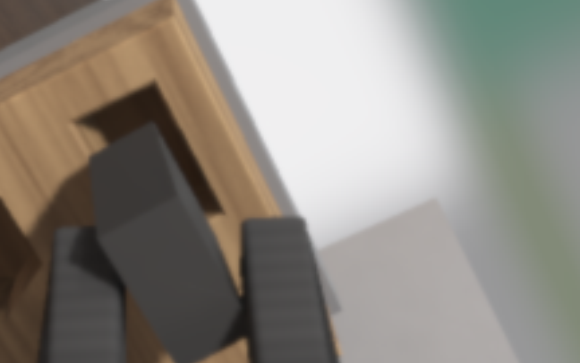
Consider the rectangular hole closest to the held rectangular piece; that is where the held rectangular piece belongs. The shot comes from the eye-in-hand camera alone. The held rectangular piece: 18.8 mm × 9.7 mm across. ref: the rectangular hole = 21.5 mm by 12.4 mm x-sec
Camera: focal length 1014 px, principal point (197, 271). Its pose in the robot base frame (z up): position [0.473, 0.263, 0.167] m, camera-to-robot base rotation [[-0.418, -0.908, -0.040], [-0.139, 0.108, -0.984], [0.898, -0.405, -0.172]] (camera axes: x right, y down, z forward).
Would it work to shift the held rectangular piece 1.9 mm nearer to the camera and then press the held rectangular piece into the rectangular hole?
Not yet. Tilt the held rectangular piece's tail end 5° to the left and 4° further from the camera, pivoting on its tip. Then make that move, and guide it straight in.
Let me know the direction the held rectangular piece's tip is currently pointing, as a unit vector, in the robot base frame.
[0.37, -0.92, -0.11]
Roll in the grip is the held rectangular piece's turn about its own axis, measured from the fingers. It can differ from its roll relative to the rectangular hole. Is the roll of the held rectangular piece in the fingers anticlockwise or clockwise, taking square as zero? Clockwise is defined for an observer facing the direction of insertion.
anticlockwise
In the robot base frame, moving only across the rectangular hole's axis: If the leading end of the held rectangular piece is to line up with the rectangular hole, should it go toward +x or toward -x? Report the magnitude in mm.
+x, 1.9 mm
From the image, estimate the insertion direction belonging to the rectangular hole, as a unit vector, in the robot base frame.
[0.40, -0.92, 0.00]
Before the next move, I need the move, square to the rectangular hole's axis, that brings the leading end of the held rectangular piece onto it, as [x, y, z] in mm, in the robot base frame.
[1.9, 0.8, 0.2]
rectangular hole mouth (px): (148, 170)
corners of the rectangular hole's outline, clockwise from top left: (72, 124), (153, 84), (221, 215), (144, 250)
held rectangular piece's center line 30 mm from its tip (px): (178, 286)
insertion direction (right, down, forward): [-0.04, -0.46, 0.89]
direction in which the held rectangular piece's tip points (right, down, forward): [-0.13, -0.39, 0.91]
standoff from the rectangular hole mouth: 4.9 mm
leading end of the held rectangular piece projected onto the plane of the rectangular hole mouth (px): (154, 183)
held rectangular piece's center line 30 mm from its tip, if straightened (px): (153, 304)
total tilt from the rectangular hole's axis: 7°
